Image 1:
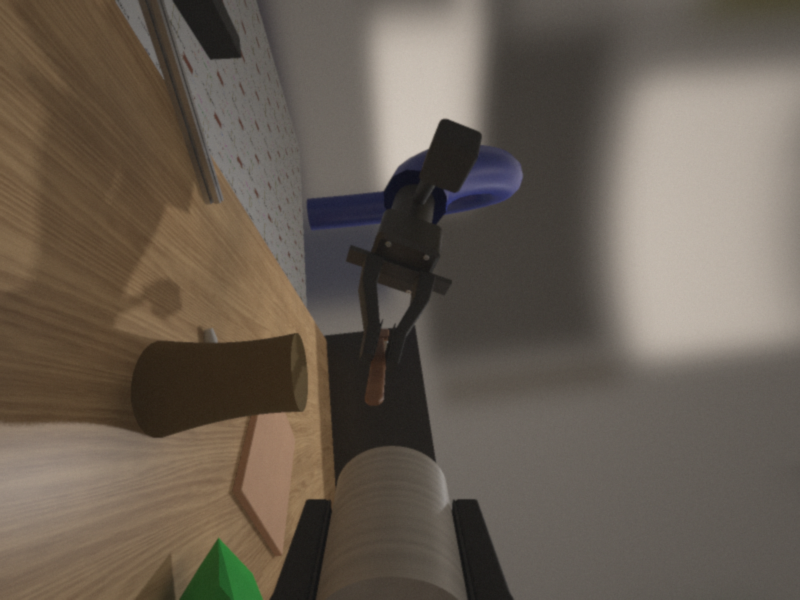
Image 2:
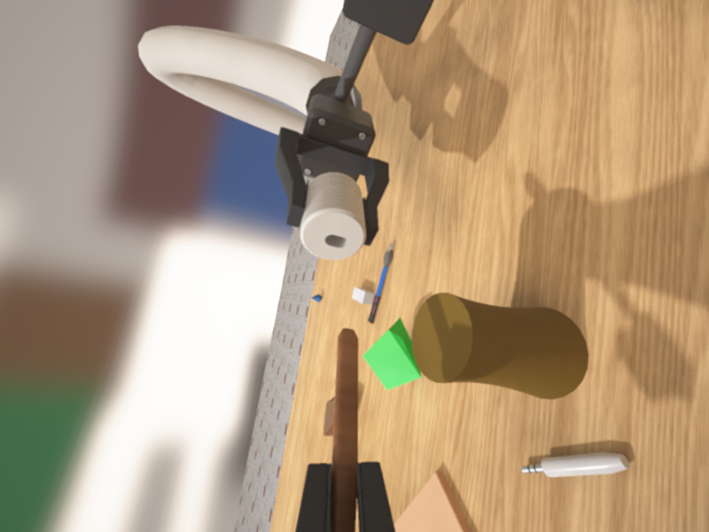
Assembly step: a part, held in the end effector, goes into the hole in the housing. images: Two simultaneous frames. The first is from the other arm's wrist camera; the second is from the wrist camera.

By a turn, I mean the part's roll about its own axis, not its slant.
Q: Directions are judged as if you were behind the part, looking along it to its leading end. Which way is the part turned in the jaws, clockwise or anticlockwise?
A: Clockwise
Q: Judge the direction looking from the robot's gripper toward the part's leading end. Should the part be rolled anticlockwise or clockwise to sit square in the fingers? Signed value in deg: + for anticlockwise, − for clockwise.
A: 20
